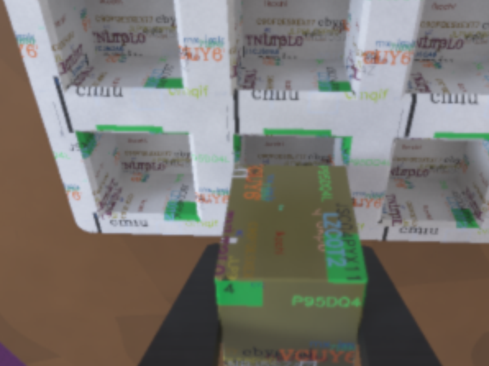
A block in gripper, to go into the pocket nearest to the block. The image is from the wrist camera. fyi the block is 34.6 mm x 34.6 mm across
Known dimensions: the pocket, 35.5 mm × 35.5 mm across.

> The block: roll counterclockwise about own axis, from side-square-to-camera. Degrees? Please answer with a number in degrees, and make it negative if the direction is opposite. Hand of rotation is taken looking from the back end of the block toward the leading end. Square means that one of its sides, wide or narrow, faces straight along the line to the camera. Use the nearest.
-1.2
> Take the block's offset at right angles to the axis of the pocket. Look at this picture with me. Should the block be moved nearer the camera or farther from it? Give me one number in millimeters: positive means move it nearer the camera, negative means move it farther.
+2 mm
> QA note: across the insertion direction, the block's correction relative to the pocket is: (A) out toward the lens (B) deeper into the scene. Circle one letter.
A
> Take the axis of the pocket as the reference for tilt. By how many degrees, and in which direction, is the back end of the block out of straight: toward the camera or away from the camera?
2.4°, toward the camera
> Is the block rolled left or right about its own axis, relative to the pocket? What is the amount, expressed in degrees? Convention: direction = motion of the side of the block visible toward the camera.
left, 1.1°
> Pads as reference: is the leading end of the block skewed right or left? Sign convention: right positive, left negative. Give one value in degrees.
0.1
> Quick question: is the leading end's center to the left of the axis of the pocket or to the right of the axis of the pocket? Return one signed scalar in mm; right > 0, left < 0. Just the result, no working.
-1
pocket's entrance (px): (290, 182)
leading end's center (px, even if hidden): (288, 208)
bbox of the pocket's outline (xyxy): [238, 138, 346, 221]
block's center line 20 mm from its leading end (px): (289, 249)
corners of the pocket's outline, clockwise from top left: (238, 138), (346, 140), (336, 221), (241, 218)
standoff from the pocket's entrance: 12 mm
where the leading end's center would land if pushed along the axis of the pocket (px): (288, 186)
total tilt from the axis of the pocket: 2.4°
